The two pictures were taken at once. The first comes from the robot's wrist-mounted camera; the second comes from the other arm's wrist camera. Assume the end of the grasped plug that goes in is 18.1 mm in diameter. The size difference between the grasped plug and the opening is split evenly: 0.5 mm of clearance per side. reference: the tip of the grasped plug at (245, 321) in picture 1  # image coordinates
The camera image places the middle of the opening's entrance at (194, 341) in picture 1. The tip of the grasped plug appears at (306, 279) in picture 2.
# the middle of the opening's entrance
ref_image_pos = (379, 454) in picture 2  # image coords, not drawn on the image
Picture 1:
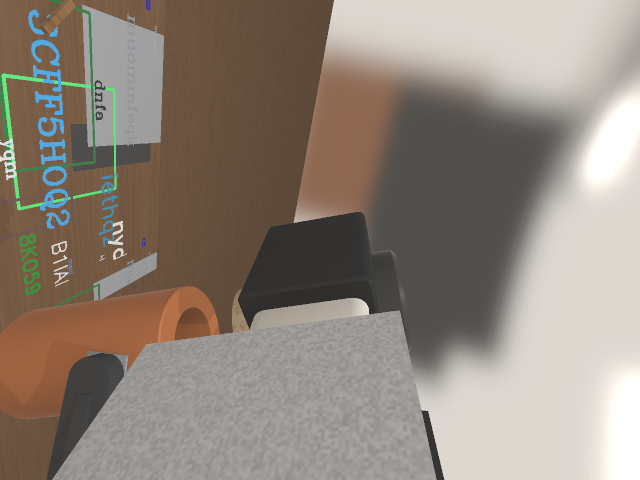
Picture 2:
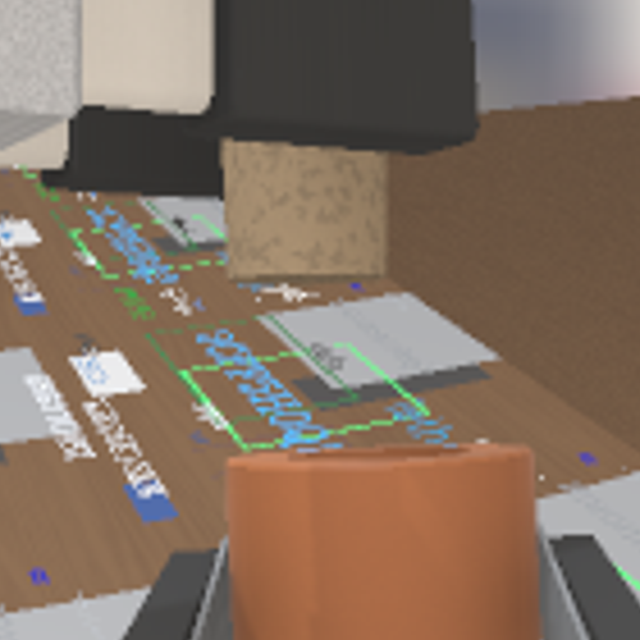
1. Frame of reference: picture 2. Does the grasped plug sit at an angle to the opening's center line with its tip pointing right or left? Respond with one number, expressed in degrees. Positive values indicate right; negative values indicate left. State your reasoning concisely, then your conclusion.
Tip at (306, 279)
10 mm back along its center line: (305, 186)
If it were straight, that would be at (304, 186)
The difference has a component of 1.2 px right
At about 9.35 px/mm, that's 1.2 / 9.35 = 0.1 mm
Its tail end leans asin(0.1 / 10) = 1° that way, so its tip points left
So: -1
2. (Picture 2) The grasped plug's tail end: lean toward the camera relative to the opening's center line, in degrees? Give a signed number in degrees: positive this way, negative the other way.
0
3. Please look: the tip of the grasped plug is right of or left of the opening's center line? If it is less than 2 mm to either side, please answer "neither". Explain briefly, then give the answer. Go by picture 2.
Tip at (306, 279), opening at (379, 454)
Gap along the axis ≈ 18.5 mm
Pushed straight in, it lands at (313, 454)
Its miss has a component of 66.2 px left
Scale that way ≈ 9.68 px/mm
Offset = 66.2 / 9.68 = 6.8 mm
So: Left
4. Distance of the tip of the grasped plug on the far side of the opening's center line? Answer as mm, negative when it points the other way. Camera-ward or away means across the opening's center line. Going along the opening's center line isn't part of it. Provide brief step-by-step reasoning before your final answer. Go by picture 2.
Picture 2: tip at (306, 279), opening at (379, 454)
Picture 1: tip at (245, 321), opening at (194, 341)
Let g be the gap along the axis, d the offset away from picture 2's camera, and s the offset to the right in picture 2
s ≈ -6.8 mm
In picture 2 it looks 18.7 mm out along the axis: 1.0 g + 0.06 d = 18.7
In picture 1 it looks -3.3 mm across the axis (down is positive): -0.99 d - 0.12 s = -3.3
Solving: g = 18.5 mm, d = 4.2 mm
So: 4.2
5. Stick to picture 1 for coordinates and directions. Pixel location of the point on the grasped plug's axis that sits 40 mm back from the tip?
(401, 300)
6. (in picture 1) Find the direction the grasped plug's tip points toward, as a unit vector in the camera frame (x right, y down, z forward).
[-0.98, 0.15, 0.11]
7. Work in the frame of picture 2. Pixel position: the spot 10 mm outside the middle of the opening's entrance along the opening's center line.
(375, 356)
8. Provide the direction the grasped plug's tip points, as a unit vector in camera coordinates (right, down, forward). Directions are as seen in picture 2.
[0.03, 0.98, -0.21]
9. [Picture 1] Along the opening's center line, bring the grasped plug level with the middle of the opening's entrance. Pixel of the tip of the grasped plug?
(179, 330)
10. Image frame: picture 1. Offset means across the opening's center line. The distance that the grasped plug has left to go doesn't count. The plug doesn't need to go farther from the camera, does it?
Yes, it does.
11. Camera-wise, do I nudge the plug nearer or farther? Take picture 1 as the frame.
farther
